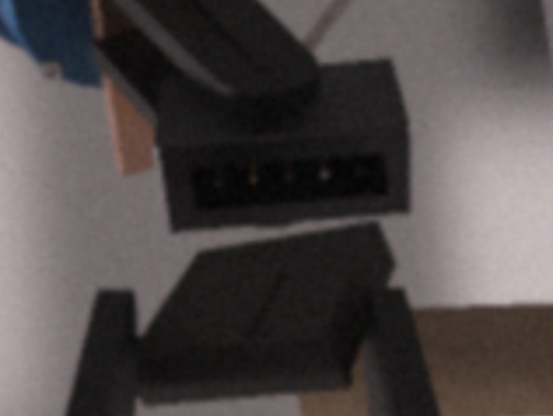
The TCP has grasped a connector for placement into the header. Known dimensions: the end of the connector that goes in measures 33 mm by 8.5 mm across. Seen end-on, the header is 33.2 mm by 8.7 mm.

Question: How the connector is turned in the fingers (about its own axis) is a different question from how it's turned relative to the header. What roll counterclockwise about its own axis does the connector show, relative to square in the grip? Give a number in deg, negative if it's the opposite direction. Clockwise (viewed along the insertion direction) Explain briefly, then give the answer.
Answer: Across its leading end, its midline runs from [284, 234] to [304, 277]
Square in the fingers, that would run from [294, 234] to [294, 276]
So it's rolled about 24° counterclockwise
Answer: 24

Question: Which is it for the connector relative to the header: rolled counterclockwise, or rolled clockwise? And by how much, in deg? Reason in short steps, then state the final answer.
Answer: Across its leading end, its midline runs from [284, 234] to [304, 277]
Matched to the header, that would run from [292, 234] to [296, 277]
So it's rolled about 19° counterclockwise
Answer: 19° counterclockwise

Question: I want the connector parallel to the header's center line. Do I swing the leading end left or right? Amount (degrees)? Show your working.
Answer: Leading end at [294, 256]
20 mm back along its center line: [251, 333]
If it were straight, that would be at [301, 336]
The difference has a component of 49.2 px left
At about 6.82 px/mm, that's 49.2 / 6.82 = 7.2 mm
Its back end leans asin(7.2 / 20) = 21° that way, so its leading end points right
Answer: 21° left

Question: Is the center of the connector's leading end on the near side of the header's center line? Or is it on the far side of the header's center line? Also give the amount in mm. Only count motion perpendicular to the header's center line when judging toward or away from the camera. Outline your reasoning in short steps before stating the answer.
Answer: Leading end at [294, 256], header at [289, 182]
Gap along the axis ≈ 13.6 mm
Pushed straight in, it lands at [290, 209]
Its miss has a component of 27.1 px to the far side
Scale that way ≈ 4.92 px/mm
Offset = 27.1 / 4.92 = 5.5 mm
Answer: 5.5 mm to the far side

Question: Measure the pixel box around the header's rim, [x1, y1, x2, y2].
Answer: [188, 151, 388, 211]

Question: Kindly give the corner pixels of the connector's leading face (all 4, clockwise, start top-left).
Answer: [198, 249], [378, 218], [397, 263], [219, 289]

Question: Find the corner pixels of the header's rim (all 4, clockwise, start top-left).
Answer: [188, 168], [387, 151], [388, 195], [195, 211]

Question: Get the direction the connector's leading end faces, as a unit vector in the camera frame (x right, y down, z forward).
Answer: [0.36, -0.52, 0.77]

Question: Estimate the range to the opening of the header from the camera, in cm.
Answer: 18.8 cm

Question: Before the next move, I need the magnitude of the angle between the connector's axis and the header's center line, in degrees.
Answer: 21
